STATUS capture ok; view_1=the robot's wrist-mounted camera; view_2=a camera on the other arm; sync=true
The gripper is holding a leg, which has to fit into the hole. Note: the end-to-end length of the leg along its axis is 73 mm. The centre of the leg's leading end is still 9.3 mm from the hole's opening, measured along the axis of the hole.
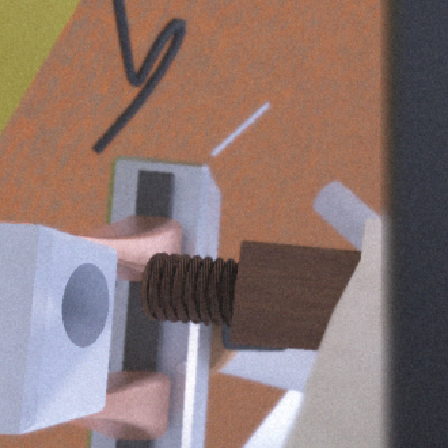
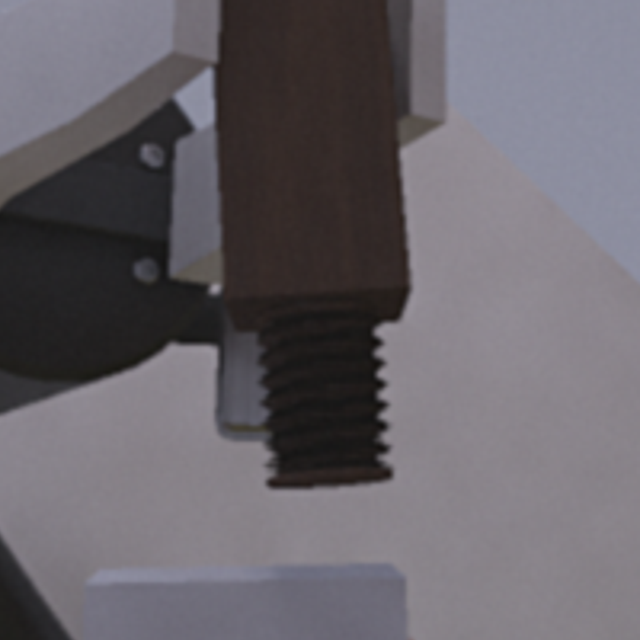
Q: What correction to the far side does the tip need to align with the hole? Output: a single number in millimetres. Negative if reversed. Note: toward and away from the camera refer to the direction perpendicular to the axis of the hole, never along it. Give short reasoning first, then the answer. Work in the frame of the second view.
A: The second view: tip at (330, 484), hole at (290, 565)
The first view: tip at (155, 286), hole at (87, 304)
Let g be the gap along the axis, d the offset away from the second view's camera, and s the offset to the right in the second view
s ≈ 5.1 mm
In the second view it looks 9.4 mm out along the axis: 1.0 g = 9.4
In the first view it looks 13.1 mm out along the axis: 0.87 g - 0.49 d + 0.01 s = 13.1
Solving: g = 9.4 mm, d = -9.9 mm
Answer: 9.9
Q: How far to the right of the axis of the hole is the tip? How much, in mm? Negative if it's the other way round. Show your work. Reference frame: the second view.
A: Tip at (330, 484), hole at (290, 565)
Gap along the axis ≈ 9.3 mm
Pushed straight in, it lands at (332, 564)
Its miss has a component of 42.1 px right
Scale that way ≈ 8.22 px/mm
Offset = 42.1 / 8.22 = 5.1 mm
Answer: 5.1
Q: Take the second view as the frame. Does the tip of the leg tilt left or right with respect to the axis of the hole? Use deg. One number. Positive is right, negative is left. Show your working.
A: Tip at (330, 484)
50 mm back along its center line: (302, 89)
If it were straight, that would be at (321, 89)
The difference has a component of 18.7 px left
At about 7.85 px/mm, that's 18.7 / 7.85 = 2.4 mm
Its tail end leans asin(2.4 / 50) = 3° that way, so its tip points right
Answer: 3
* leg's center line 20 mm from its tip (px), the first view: (243, 294)
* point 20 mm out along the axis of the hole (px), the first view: (184, 309)
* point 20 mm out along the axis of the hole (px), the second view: (287, 407)
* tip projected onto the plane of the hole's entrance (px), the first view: (113, 284)
